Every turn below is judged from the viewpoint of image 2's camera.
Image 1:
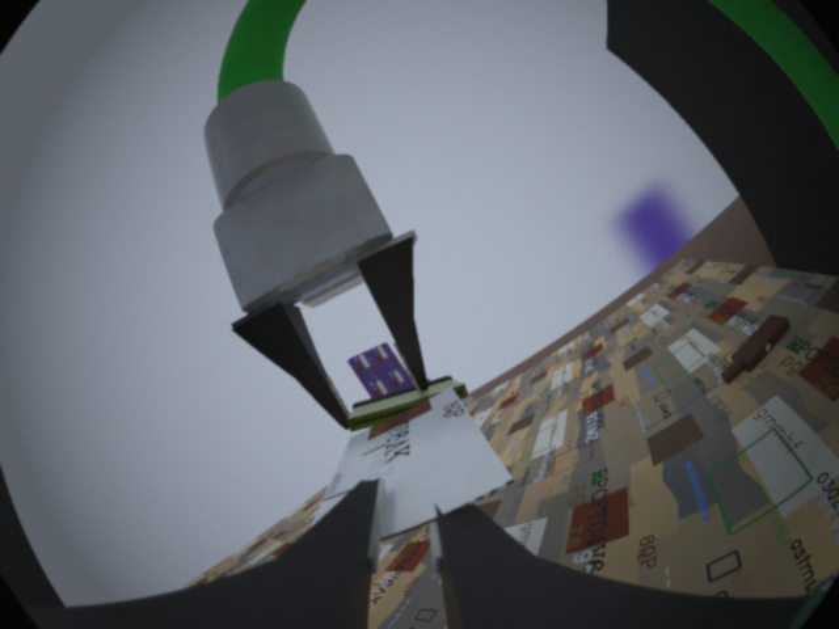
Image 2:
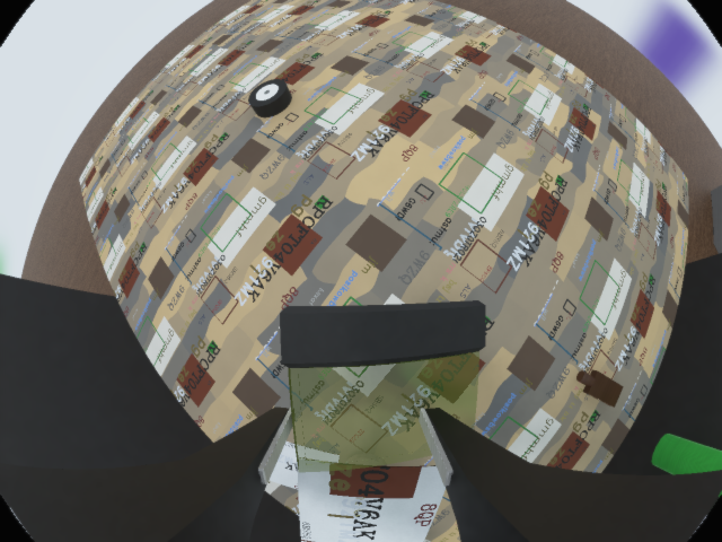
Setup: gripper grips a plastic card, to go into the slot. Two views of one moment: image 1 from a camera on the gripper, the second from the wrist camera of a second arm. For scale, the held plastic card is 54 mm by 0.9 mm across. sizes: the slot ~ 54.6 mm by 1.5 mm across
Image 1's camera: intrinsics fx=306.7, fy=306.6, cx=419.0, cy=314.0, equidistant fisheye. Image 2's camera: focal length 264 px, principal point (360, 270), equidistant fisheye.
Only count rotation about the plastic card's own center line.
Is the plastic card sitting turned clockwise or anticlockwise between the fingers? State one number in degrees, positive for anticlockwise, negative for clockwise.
-27
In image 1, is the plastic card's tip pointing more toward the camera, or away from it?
away
